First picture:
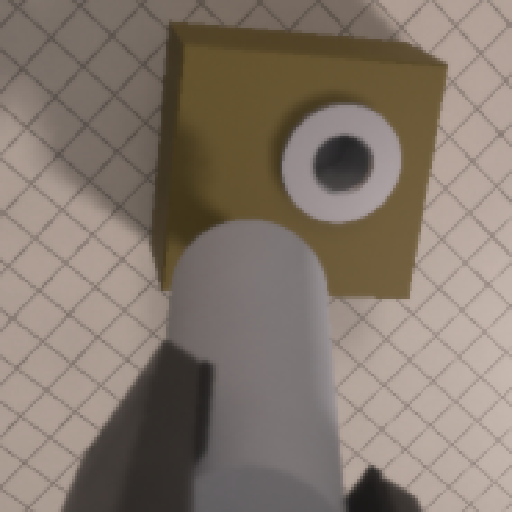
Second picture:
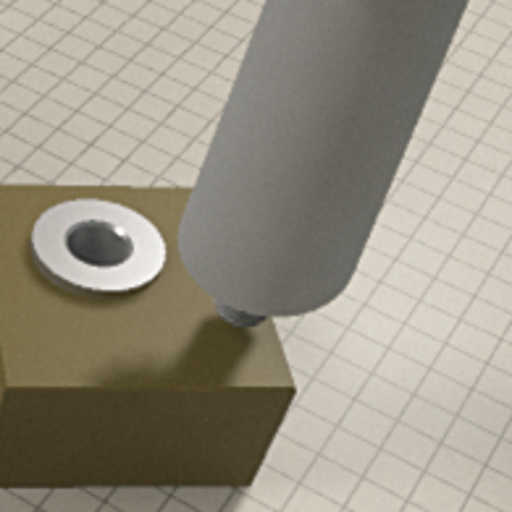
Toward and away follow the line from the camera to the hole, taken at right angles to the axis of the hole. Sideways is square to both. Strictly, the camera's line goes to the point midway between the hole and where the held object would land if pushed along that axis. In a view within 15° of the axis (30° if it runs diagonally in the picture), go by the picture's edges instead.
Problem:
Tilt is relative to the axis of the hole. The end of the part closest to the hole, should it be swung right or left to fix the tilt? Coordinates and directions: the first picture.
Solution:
It should be swung left.
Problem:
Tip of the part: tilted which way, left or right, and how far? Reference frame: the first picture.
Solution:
10° to the right
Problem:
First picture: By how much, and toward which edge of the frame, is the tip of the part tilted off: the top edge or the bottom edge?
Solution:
7° toward the bottom edge
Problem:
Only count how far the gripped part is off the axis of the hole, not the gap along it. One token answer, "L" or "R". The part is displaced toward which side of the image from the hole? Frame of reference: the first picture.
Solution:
L
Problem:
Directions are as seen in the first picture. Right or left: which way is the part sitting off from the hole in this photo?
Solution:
left
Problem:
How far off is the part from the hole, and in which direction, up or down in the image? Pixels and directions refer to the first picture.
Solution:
20.0 mm down
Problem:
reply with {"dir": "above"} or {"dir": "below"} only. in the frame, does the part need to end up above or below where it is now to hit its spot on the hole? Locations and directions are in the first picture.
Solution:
{"dir": "above"}
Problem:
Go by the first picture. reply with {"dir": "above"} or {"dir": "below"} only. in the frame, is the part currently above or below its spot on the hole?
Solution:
{"dir": "below"}
